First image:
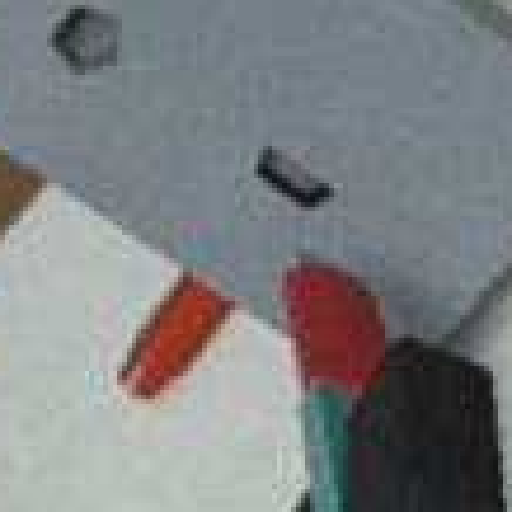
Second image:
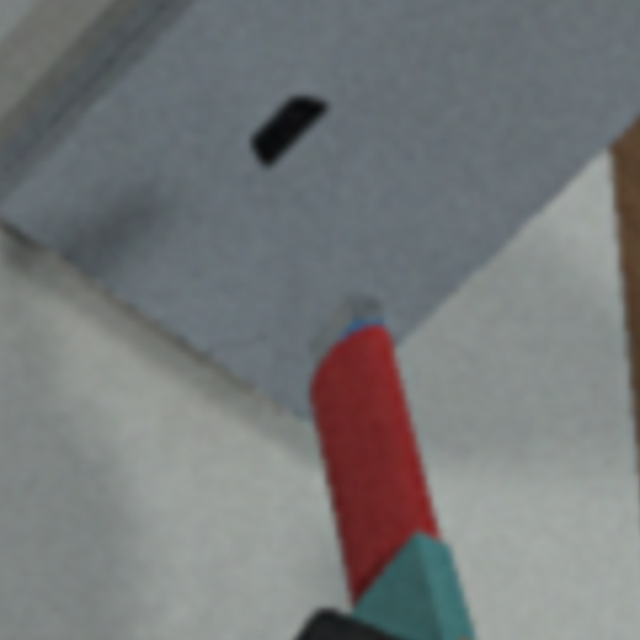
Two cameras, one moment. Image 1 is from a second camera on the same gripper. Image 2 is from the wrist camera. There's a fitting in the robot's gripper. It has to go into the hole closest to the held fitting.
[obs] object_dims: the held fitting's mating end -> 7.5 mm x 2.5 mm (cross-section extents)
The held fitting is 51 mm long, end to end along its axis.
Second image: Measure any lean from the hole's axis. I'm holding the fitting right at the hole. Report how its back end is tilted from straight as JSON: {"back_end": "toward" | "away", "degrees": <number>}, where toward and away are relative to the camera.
{"back_end": "away", "degrees": 4.3}

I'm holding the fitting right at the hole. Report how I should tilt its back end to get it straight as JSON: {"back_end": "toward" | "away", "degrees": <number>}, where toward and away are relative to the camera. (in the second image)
{"back_end": "toward", "degrees": 4.3}

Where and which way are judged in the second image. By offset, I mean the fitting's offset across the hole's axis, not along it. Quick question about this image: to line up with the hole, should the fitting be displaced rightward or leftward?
It should be displaced leftward.

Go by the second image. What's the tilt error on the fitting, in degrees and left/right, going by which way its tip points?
2.0° left

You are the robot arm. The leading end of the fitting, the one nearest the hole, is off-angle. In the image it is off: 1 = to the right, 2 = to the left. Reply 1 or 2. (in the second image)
2

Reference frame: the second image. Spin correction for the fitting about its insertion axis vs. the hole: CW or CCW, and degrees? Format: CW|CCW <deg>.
CW 9.6

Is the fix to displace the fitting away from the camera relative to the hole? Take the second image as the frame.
No
